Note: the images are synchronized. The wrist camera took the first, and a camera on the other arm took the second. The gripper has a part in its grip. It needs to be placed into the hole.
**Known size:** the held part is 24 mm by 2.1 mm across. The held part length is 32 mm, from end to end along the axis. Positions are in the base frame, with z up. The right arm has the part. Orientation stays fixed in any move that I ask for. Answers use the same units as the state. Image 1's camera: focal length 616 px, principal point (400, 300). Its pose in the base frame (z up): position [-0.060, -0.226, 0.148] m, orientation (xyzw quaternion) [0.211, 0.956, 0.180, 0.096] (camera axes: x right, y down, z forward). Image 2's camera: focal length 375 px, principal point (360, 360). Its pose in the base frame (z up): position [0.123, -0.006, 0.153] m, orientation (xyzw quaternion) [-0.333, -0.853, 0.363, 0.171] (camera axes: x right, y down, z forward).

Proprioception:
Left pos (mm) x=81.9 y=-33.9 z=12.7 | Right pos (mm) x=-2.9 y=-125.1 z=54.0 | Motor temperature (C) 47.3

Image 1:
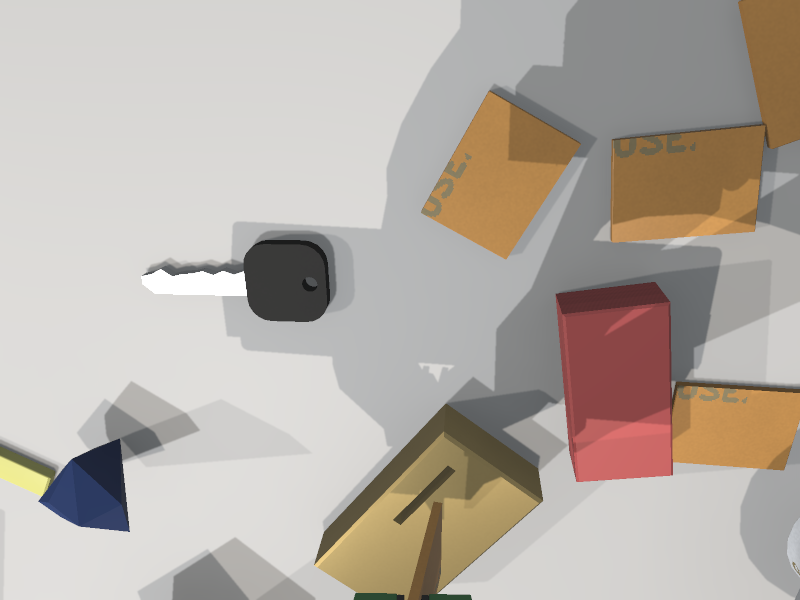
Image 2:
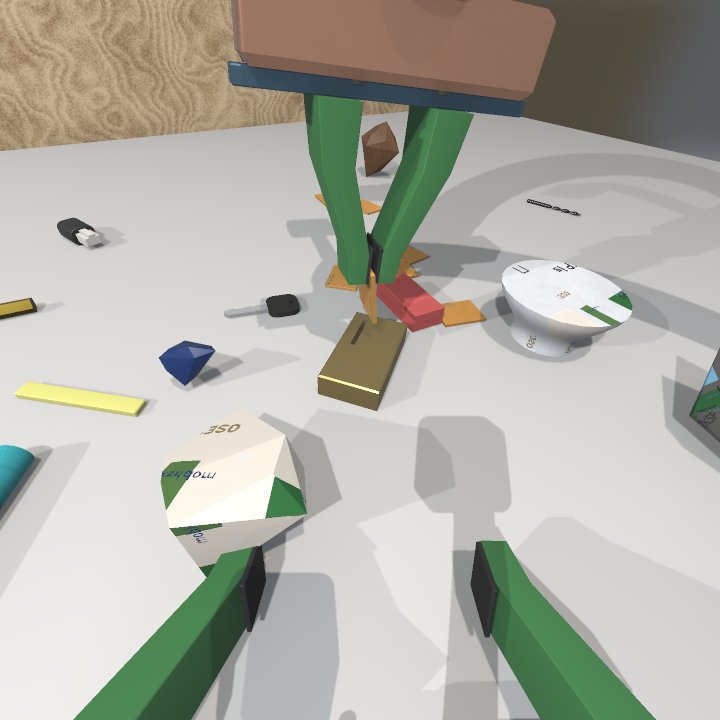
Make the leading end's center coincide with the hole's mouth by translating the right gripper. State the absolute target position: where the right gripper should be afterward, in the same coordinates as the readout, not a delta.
x=1.1 y=-127.2 z=39.3
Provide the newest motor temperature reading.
47.3 C
